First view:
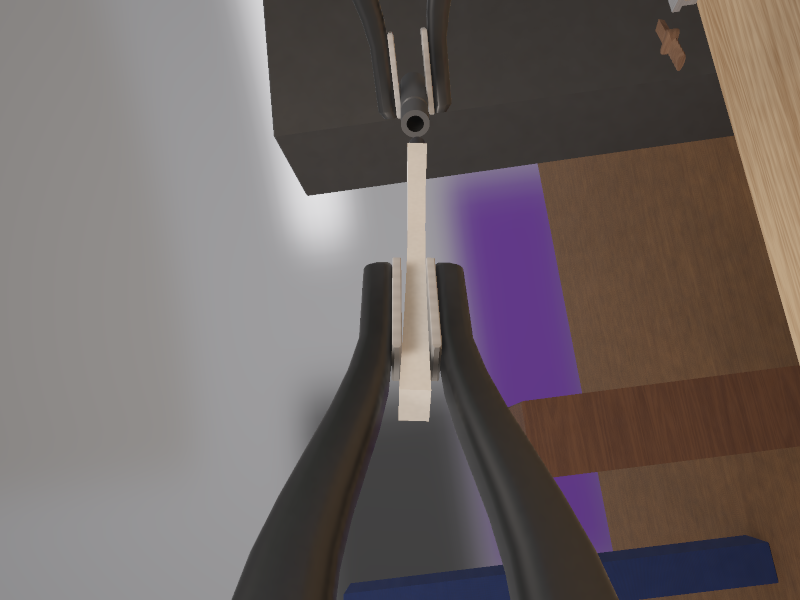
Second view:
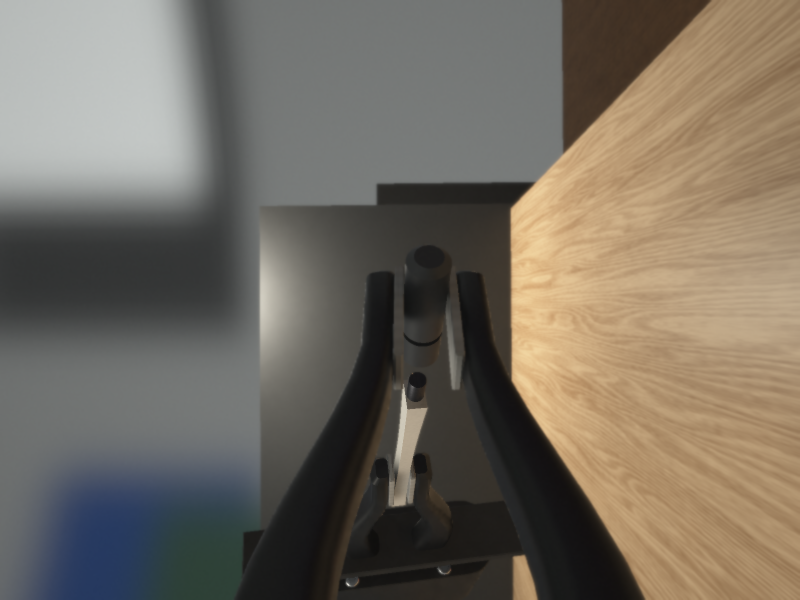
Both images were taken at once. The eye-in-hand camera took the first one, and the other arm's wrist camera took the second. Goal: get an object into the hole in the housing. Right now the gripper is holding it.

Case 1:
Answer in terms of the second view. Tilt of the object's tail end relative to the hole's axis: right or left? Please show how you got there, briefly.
Tip at (417, 379)
50 mm back along its center line: (402, 465)
If it were straight, that would be at (408, 469)
The difference has a component of 6.8 px left
At about 3.7 px/mm, that's 6.8 / 3.7 = 1.8 mm
Its tail end leans asin(1.8 / 50) = 2° that way, so its tip points right
=> Left
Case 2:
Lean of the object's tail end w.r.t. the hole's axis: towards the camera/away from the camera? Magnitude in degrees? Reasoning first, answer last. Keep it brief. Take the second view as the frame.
Tip at (417, 379)
50 mm back along its center line: (402, 465)
If it were straight, that would be at (408, 469)
The difference has a component of 3.2 px away from the camera
At about 3.6 px/mm, that's 3.2 / 3.6 = 0.9 mm
Its tail end leans asin(0.9 / 50) = 1° that way, so its tip points towards the camera
=> 1 degree away
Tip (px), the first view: (417, 143)
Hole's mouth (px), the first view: (415, 123)
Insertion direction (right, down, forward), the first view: [-0.01, -0.65, 0.76]
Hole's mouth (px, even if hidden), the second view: (419, 351)
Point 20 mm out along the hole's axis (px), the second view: (415, 400)
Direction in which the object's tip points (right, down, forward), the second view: [0.07, -0.58, -0.81]
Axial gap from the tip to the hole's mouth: 11.0 mm
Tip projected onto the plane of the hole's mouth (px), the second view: (420, 351)
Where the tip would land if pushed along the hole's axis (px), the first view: (415, 123)
